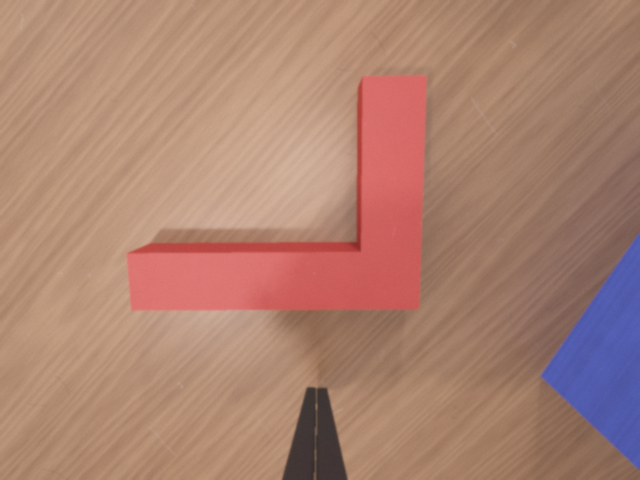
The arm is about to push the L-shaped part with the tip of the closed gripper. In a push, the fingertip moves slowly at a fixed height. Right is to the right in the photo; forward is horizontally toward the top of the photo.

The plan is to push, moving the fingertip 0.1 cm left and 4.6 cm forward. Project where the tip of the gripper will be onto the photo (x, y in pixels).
[312, 260]

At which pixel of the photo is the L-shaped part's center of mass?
[316, 236]

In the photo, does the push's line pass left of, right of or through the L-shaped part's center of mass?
Through it

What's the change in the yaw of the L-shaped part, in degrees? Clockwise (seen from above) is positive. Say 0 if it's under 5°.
0

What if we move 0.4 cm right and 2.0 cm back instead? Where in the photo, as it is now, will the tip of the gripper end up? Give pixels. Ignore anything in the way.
[329, 455]

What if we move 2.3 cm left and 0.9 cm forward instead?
[245, 374]
